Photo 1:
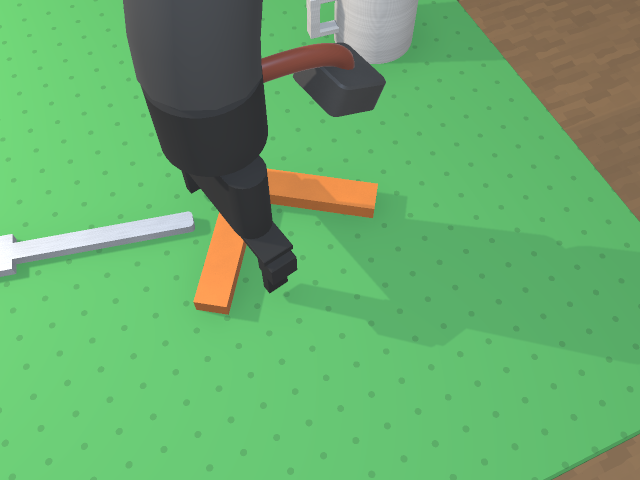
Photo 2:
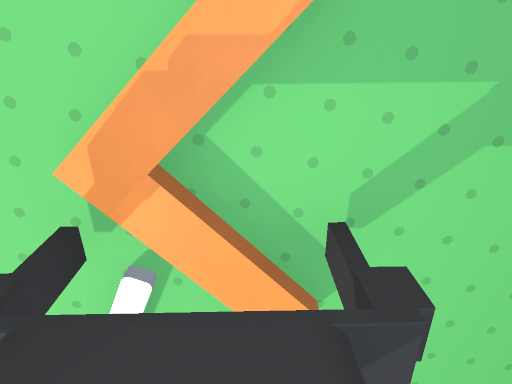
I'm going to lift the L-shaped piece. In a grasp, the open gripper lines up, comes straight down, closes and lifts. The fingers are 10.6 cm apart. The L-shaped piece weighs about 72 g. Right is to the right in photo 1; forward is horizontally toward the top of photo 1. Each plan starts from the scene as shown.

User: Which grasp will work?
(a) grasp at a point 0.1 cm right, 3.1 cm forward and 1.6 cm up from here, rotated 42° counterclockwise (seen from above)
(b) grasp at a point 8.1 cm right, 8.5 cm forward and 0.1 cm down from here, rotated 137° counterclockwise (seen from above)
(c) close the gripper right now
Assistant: (c)

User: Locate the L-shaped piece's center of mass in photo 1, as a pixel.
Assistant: (269, 216)

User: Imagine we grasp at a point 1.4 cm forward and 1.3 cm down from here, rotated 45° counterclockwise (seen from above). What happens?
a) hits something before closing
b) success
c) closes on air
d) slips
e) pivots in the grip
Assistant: a

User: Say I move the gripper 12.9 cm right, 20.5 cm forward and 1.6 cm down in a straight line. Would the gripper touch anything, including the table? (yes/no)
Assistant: yes

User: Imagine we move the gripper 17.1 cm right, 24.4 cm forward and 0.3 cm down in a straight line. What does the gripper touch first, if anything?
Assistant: The L-shaped piece

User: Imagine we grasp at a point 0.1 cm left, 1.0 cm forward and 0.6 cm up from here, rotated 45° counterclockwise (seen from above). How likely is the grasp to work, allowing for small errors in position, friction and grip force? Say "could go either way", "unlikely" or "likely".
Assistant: could go either way
